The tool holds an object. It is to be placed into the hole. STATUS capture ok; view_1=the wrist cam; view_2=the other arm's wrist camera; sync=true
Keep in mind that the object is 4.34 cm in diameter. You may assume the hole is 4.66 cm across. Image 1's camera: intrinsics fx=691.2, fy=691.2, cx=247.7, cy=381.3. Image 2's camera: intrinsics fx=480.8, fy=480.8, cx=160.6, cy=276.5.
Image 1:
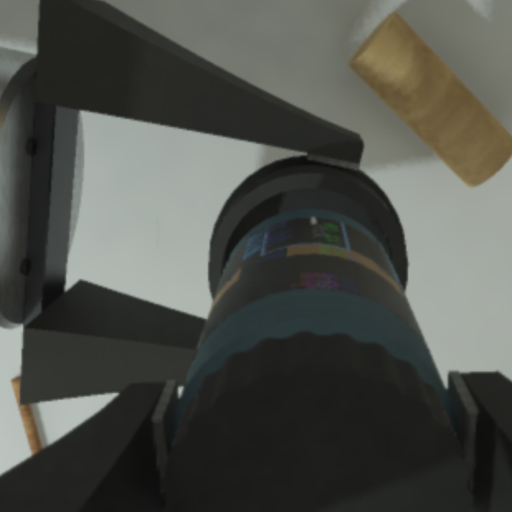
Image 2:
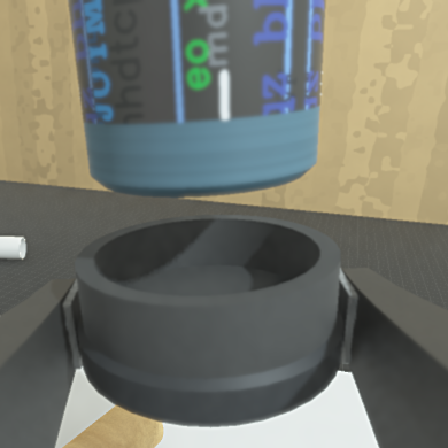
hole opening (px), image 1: [307, 276]
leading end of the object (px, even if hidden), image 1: [307, 294]
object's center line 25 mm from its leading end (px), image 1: [308, 331]
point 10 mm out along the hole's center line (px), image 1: [307, 287]
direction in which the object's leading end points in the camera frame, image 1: [0.07, -0.43, 0.90]
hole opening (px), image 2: [204, 249]
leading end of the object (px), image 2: [201, 173]
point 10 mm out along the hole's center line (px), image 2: [202, 202]
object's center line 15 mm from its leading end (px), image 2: [198, 92]
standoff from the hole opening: 15.9 mm
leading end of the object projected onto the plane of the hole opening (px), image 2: [204, 249]
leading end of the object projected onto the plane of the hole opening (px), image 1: [307, 276]
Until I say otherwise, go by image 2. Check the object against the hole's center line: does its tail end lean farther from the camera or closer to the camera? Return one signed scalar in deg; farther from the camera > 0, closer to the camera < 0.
0
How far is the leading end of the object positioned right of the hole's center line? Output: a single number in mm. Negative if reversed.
0.0
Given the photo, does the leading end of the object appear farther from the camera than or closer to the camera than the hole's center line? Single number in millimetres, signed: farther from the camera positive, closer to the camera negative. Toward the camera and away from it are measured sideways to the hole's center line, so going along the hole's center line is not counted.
0.0
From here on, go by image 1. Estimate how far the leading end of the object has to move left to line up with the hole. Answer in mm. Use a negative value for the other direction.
0.0
